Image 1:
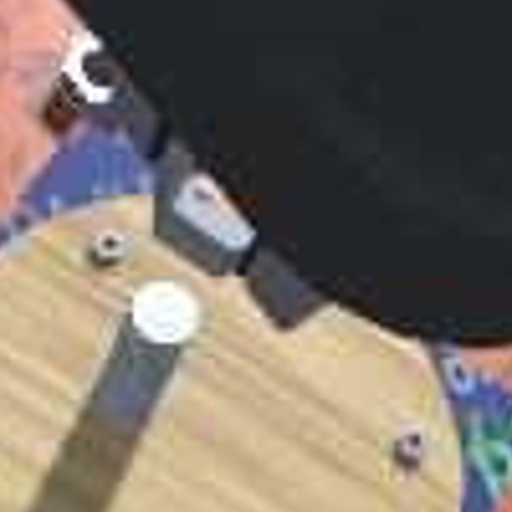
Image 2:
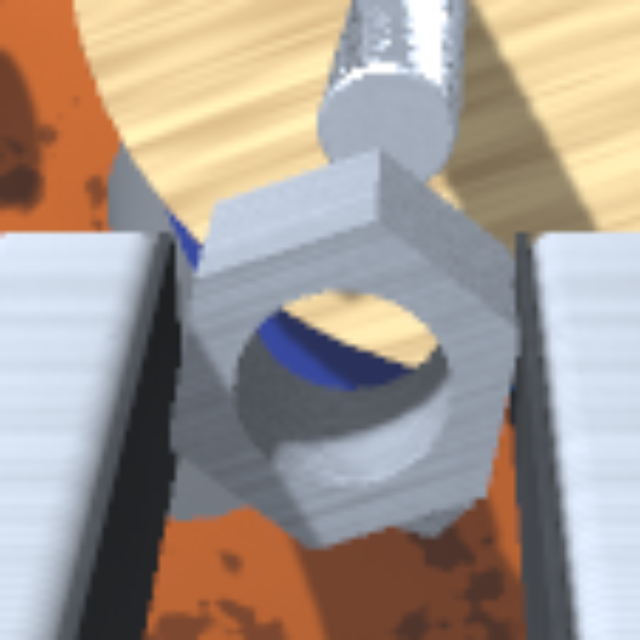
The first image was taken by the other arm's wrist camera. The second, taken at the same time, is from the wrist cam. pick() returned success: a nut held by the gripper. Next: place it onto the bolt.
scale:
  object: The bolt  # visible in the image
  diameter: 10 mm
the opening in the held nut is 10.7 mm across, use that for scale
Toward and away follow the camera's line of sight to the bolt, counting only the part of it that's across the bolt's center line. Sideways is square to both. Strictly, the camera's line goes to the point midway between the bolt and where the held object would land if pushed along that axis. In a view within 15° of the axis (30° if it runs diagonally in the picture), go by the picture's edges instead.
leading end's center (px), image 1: (215, 213)
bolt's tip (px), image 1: (164, 312)
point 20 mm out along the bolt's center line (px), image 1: (199, 240)
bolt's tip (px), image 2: (386, 131)
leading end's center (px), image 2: (350, 301)
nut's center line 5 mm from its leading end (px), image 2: (346, 351)
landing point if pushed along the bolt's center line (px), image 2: (384, 115)
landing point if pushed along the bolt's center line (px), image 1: (170, 307)
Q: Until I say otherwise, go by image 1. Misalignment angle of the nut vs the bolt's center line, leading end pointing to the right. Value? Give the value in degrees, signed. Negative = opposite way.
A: -3
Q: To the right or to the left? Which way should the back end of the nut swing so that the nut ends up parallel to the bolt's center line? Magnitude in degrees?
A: left, 3°
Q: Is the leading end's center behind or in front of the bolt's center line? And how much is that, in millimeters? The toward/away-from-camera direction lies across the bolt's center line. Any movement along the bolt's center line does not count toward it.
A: behind, 1.1 mm
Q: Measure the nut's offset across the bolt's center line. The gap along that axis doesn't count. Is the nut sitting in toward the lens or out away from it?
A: out
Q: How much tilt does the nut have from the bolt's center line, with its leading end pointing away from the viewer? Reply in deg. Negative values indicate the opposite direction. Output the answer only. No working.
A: 1
